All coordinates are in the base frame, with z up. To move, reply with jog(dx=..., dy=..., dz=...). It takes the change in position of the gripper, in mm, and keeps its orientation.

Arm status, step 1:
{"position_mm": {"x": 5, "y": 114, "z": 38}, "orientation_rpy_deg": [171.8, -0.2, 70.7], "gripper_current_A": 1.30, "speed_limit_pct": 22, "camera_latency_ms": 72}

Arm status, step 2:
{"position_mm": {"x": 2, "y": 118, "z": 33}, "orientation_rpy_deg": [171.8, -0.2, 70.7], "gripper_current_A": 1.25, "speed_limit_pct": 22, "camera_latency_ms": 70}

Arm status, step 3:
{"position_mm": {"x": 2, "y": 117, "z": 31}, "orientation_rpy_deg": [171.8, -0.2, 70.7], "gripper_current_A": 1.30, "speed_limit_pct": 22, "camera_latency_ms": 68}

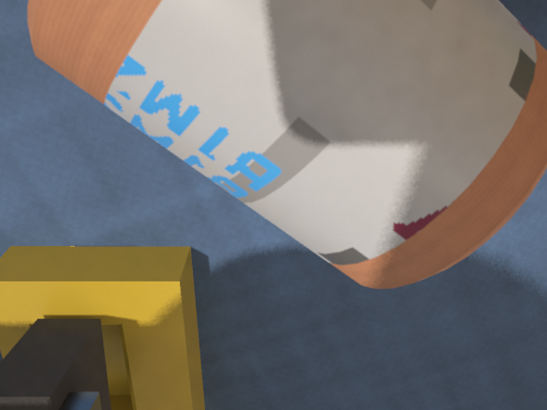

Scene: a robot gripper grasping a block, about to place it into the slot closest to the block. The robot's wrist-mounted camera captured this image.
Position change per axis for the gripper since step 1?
{"x": -3, "y": 3, "z": -7}

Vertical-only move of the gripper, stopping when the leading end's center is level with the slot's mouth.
jog(dx=0, dy=0, dz=-3)
